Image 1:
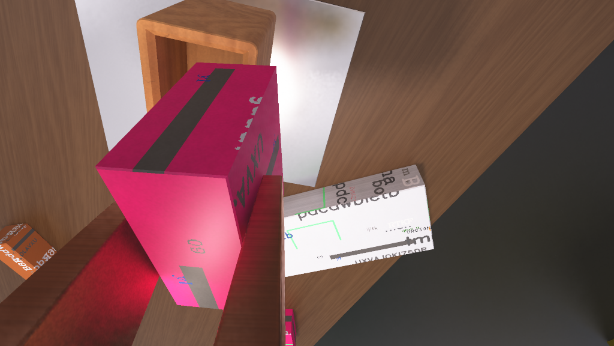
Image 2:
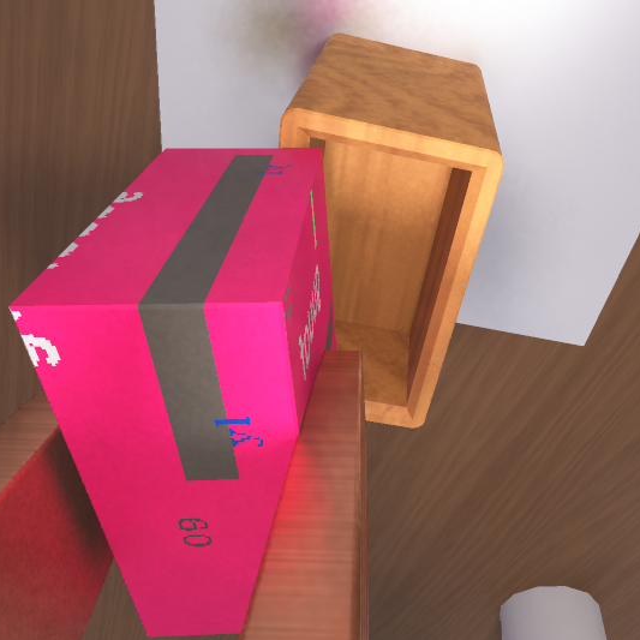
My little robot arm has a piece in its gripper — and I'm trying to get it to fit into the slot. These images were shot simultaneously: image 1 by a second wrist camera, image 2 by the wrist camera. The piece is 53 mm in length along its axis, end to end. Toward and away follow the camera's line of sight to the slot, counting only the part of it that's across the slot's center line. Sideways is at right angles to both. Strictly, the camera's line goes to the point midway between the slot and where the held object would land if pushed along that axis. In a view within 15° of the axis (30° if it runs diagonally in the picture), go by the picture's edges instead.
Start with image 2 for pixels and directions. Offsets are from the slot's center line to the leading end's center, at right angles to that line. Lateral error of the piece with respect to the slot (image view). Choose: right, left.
Left

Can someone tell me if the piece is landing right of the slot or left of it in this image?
It's landing left of it.

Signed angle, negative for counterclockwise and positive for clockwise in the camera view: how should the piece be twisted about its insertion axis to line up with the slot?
11°

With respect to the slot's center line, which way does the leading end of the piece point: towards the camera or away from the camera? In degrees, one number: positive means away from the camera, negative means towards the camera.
5

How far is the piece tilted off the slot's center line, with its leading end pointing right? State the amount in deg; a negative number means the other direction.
-3

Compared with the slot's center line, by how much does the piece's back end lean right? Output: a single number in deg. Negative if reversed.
3
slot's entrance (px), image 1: [198, 125]
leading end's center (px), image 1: [247, 137]
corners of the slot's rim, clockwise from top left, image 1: [152, 36], [242, 55], [232, 189], [166, 178]
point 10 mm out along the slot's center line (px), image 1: [190, 139]
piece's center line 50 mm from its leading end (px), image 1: [199, 248]
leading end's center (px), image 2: [265, 293]
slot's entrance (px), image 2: [364, 299]
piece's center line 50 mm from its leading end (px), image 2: [205, 487]
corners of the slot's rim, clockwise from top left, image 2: [308, 140], [473, 175], [405, 413], [282, 392]
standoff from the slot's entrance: 3.1 mm
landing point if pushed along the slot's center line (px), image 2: [269, 285]
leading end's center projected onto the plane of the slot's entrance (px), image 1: [248, 133]
